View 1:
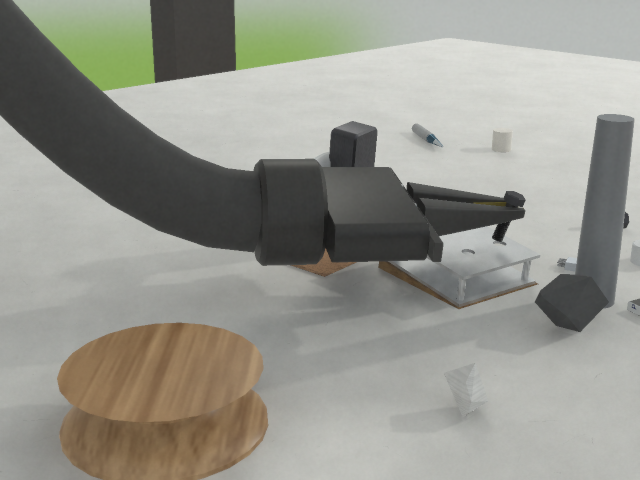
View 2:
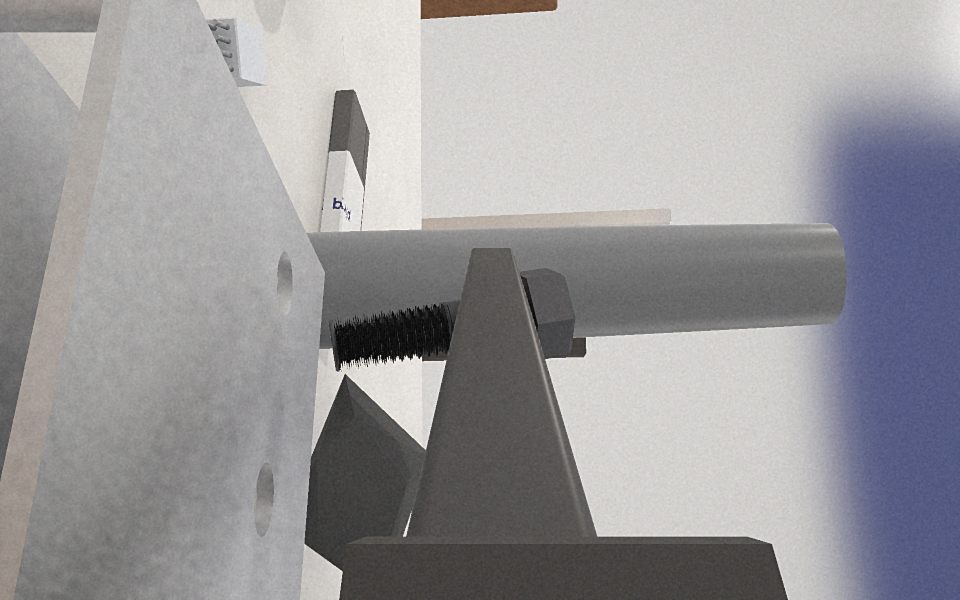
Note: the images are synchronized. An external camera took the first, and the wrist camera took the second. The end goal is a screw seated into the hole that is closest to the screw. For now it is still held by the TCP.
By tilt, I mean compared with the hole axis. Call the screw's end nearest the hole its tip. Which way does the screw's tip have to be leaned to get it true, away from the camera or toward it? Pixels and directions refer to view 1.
Away

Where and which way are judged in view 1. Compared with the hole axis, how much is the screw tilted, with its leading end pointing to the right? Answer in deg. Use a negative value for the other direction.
-13.5

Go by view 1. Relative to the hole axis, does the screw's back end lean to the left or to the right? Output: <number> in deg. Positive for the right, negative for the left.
13.5

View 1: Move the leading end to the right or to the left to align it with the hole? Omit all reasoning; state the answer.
right

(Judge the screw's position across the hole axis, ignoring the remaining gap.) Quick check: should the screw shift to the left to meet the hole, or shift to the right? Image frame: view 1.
It should shift to the right.

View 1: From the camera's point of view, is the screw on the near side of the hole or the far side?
The near side.

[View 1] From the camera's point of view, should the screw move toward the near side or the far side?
Toward the far side.

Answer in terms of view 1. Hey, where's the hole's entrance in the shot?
x=499, y=243

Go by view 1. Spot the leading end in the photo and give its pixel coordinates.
x=496, y=239

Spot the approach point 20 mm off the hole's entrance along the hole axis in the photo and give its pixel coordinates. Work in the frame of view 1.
x=503, y=217

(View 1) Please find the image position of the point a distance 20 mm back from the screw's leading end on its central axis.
x=508, y=213

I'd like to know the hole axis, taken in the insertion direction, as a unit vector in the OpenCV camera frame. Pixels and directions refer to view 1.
[-0.06, 0.90, 0.42]

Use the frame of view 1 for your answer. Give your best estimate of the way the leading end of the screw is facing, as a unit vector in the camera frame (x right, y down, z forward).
[-0.30, 0.87, 0.40]

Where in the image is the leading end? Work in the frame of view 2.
x=332, y=345

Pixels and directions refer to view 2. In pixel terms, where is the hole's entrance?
x=285, y=284

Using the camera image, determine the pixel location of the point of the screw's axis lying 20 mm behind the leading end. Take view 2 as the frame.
x=467, y=324

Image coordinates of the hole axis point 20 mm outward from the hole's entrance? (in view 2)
x=424, y=284

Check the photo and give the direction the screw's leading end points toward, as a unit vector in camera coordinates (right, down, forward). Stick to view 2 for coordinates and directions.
[-0.97, 0.14, -0.19]

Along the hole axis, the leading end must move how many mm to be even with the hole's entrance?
7 mm

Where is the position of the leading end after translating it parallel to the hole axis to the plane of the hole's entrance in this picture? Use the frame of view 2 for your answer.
x=286, y=345

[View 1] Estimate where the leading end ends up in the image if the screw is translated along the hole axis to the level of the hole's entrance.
x=495, y=247

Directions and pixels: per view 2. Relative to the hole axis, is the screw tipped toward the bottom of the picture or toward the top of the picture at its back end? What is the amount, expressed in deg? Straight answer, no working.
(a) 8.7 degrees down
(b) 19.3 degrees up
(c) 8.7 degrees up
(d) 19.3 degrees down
c

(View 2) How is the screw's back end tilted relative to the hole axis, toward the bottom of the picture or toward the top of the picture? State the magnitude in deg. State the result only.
8.7 degrees up

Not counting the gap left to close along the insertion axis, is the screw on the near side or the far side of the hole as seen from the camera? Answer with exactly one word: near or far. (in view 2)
far

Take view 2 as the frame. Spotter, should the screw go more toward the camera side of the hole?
Yes
